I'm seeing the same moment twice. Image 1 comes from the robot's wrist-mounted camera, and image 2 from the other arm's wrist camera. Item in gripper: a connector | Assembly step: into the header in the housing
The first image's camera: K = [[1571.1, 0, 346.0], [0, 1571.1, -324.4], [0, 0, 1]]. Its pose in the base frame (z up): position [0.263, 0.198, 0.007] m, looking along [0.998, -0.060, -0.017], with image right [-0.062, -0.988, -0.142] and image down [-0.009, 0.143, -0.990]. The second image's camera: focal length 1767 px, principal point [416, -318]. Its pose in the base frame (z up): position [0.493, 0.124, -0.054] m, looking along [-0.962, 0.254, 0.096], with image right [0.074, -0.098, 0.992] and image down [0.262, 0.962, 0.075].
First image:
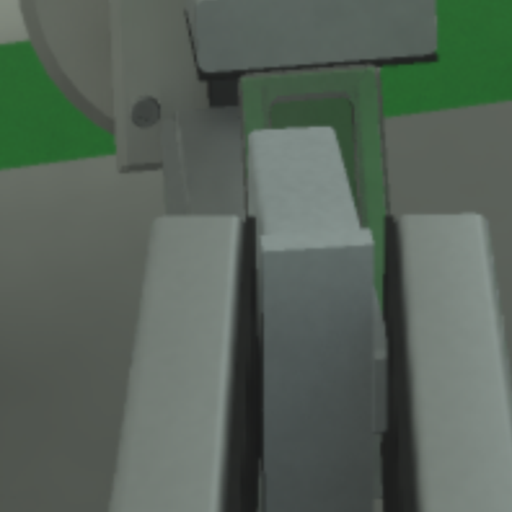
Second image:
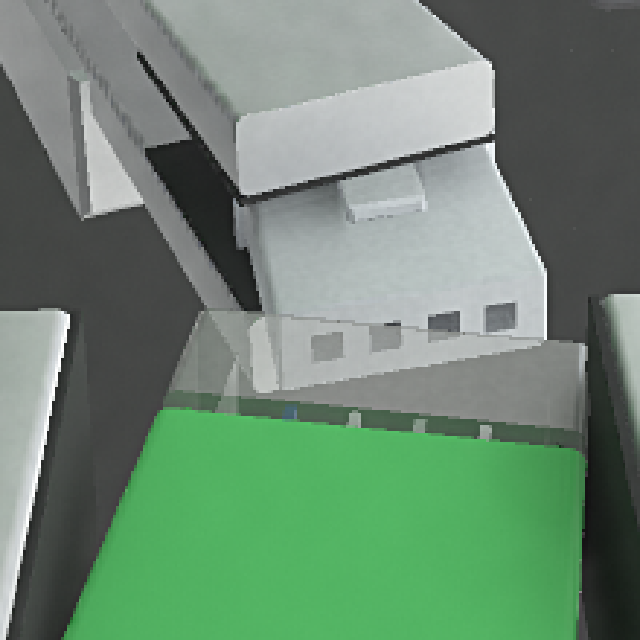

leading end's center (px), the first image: [291, 247]
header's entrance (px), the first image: [318, 224]
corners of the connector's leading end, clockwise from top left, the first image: [247, 128], [334, 124], [334, 361], [249, 368]
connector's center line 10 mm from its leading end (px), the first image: [304, 319]
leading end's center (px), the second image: [415, 331]
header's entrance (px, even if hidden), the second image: [391, 405]
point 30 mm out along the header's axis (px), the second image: [443, 170]
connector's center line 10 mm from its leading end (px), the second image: [386, 246]
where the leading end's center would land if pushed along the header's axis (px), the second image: [392, 435]
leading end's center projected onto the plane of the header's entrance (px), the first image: [292, 224]
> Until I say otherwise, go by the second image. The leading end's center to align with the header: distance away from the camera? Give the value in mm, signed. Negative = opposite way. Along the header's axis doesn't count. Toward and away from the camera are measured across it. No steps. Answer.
-2.2
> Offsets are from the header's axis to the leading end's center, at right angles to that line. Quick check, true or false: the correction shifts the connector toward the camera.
True
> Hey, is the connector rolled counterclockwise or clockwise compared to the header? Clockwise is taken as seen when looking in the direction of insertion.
clockwise
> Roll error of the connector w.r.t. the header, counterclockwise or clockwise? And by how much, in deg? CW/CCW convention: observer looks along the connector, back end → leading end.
clockwise, 2.6°
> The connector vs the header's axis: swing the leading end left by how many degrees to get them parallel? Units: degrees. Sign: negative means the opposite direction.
20.6
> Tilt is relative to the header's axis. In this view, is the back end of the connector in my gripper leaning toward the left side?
Yes
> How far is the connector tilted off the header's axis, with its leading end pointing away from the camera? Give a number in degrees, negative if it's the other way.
0.6
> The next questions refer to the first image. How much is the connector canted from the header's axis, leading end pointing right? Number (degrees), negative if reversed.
-5.4
